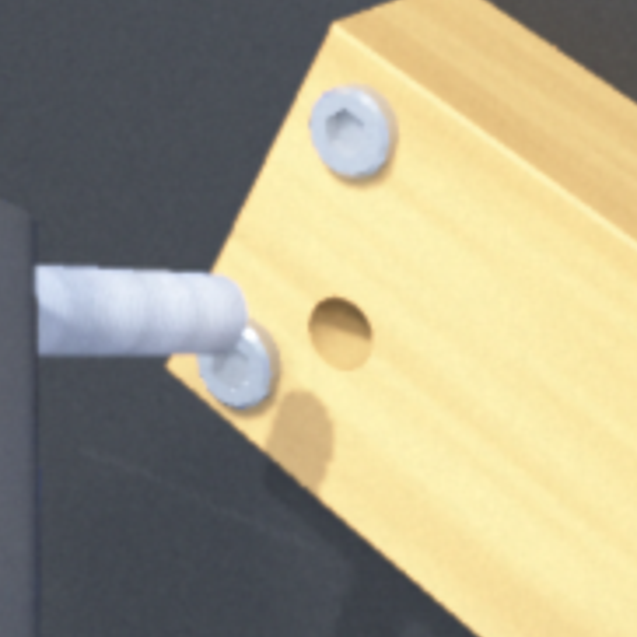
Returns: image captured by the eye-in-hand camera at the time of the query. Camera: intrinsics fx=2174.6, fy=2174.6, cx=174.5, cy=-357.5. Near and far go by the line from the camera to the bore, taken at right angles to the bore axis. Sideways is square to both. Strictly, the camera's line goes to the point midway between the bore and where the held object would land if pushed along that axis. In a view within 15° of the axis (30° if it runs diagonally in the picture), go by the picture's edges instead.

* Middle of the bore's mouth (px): [340, 333]
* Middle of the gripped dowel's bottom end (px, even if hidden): [222, 314]
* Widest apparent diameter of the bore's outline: 78 px
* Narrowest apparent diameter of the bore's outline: 61 px
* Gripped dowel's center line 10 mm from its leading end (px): [135, 312]
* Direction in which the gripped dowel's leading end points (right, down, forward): [0.58, 0.25, 0.77]
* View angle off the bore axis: 35 degrees
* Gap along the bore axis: 15.3 mm
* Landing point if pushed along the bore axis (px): [332, 254]
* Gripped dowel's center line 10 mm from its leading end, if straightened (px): [139, 359]
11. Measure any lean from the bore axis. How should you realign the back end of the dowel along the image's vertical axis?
Tilt it down
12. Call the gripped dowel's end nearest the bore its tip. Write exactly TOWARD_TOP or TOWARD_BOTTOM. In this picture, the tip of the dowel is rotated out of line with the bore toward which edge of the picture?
TOWARD_BOTTOM
